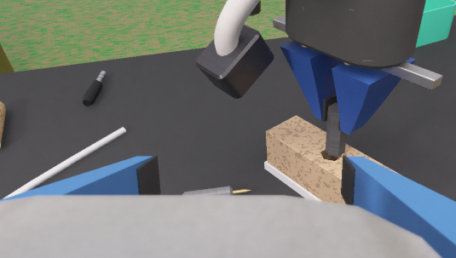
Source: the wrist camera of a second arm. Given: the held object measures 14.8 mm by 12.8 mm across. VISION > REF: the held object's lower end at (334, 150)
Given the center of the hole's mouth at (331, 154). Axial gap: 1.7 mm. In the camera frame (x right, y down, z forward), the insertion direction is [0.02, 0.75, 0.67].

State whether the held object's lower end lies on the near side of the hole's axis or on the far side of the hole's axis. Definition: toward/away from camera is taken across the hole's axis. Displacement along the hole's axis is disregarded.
far side
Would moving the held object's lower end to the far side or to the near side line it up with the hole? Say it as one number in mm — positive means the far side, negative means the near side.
-3
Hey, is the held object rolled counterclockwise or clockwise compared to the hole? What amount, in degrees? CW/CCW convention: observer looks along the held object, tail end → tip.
counterclockwise, 0.5 degrees
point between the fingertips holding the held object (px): (338, 122)
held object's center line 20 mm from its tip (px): (336, 128)
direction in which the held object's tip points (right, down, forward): [0.02, 0.75, 0.67]
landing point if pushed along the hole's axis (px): (334, 152)
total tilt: 0.0 degrees
